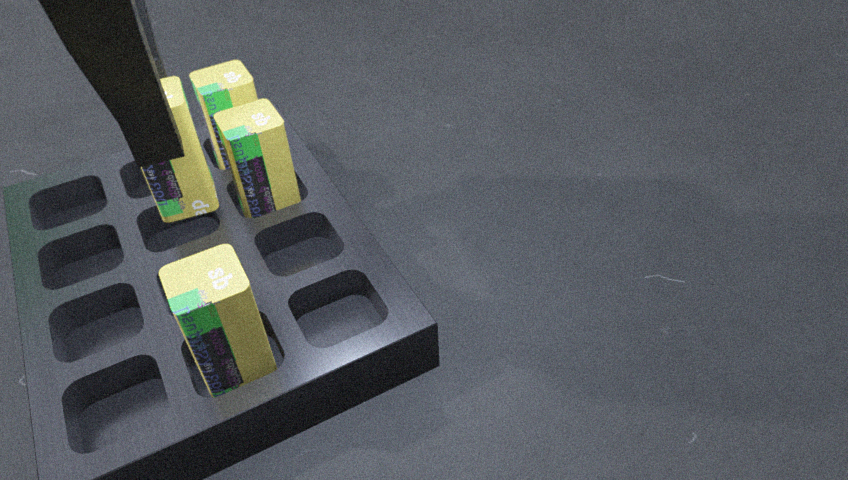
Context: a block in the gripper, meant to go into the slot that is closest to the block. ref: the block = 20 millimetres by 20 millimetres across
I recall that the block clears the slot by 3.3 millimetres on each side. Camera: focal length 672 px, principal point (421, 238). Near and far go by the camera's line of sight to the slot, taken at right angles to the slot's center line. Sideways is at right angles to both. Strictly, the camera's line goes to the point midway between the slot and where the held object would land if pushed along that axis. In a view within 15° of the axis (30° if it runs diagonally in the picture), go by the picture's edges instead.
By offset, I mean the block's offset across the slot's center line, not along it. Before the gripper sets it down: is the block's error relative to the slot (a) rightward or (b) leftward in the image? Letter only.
a
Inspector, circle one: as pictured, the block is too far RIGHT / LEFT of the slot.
Right
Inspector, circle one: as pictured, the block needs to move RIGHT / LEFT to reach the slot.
Left
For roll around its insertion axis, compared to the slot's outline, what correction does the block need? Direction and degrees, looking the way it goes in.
Counterclockwise 8°
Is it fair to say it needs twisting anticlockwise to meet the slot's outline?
Yes
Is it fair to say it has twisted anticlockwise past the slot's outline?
No
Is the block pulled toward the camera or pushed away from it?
pushed
